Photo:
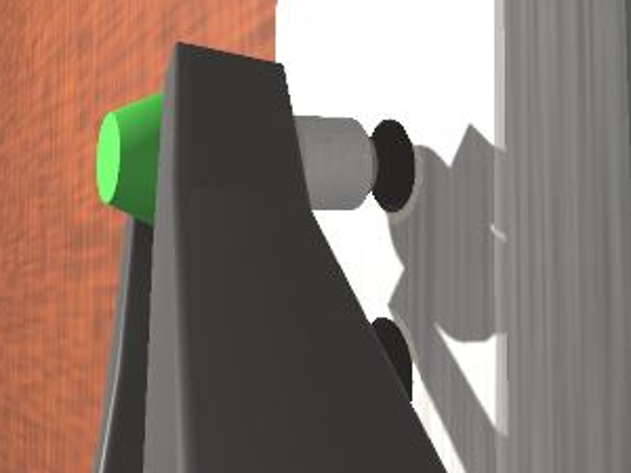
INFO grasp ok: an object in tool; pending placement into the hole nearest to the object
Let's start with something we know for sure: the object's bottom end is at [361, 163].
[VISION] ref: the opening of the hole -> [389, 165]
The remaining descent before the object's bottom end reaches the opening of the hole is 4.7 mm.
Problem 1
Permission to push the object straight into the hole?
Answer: Yes. It's lined up and straight, so push it straight in.

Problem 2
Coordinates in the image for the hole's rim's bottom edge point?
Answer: [391, 212]

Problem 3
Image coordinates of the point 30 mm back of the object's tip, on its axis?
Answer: [162, 158]

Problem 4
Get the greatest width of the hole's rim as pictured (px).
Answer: 95 px

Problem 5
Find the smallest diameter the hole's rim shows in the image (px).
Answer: 49 px

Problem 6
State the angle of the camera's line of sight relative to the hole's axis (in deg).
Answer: 58.3 degrees

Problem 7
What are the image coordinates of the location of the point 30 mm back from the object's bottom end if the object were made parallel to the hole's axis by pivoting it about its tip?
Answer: [162, 159]

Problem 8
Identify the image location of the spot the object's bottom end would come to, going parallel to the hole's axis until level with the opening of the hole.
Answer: [389, 164]
